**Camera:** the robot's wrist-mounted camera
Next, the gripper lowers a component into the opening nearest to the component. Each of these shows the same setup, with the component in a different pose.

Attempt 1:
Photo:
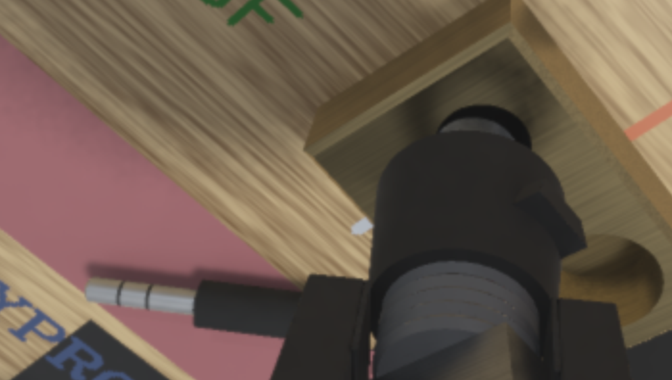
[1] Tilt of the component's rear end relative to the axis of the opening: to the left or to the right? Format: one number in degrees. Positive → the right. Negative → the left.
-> -1

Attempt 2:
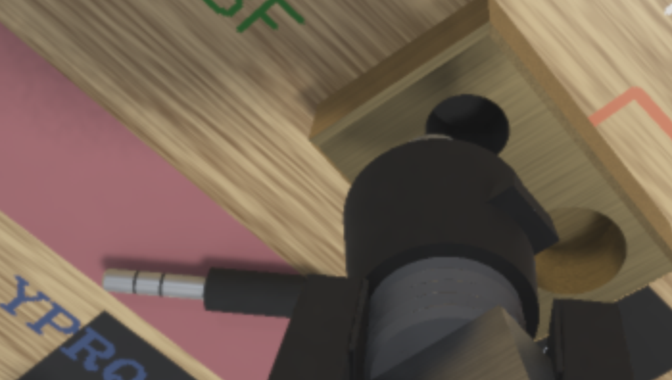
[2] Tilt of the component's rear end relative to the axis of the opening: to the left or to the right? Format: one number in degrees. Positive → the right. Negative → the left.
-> 4

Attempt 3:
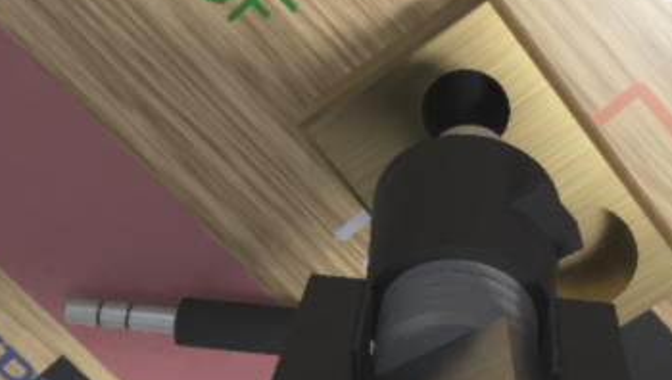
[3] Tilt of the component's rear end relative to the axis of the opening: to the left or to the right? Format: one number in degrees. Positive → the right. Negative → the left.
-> -5

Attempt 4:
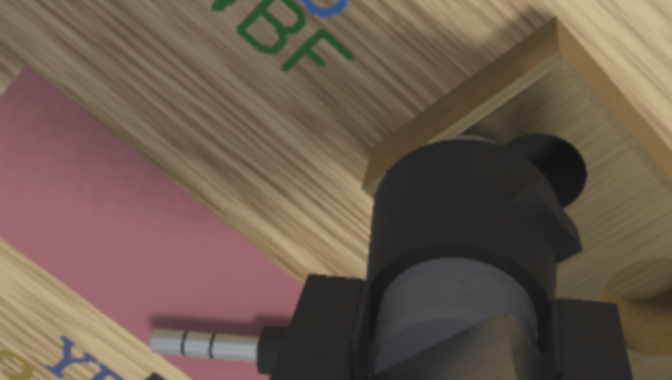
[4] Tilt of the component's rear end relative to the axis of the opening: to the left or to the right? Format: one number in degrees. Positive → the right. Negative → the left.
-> 0

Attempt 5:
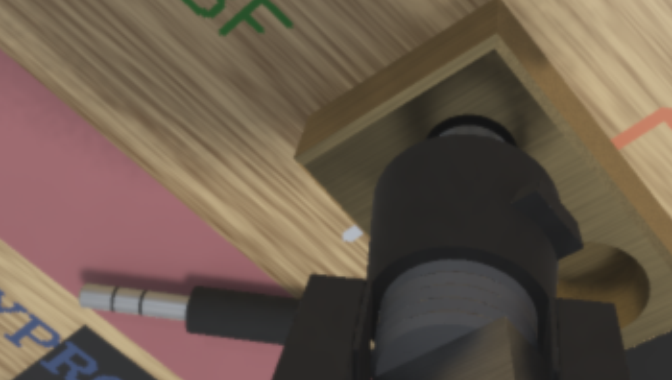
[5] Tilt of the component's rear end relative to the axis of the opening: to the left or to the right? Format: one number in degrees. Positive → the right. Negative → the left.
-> 0
